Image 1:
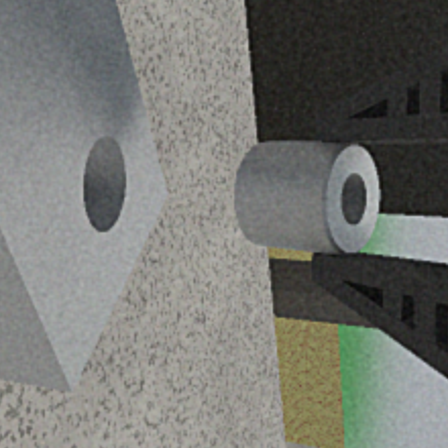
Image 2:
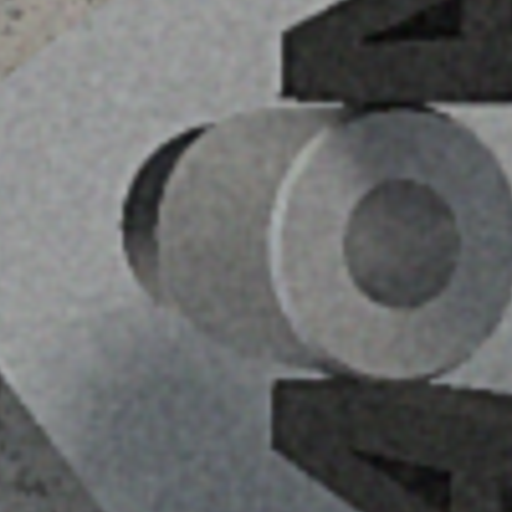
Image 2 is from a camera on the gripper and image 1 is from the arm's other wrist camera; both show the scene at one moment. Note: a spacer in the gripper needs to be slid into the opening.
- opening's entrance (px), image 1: (105, 184)
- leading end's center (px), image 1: (265, 194)
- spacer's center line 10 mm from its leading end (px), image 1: (317, 196)
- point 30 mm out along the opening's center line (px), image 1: (264, 191)
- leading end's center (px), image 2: (273, 232)
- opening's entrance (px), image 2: (227, 227)
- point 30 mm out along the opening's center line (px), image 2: (283, 240)
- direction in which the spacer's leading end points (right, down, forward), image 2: [-0.24, 0.00, 0.97]
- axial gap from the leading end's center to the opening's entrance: 30 mm
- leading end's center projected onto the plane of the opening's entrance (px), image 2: (219, 221)
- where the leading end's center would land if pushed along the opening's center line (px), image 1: (107, 186)
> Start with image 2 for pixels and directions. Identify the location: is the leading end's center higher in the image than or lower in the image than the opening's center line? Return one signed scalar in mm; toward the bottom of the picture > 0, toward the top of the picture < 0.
-1
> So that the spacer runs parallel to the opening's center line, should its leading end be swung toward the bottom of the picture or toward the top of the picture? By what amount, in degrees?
down, 1°
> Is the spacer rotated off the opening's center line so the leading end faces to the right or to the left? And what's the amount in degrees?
left, 20°
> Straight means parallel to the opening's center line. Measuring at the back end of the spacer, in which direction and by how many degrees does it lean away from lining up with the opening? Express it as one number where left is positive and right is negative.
-20°
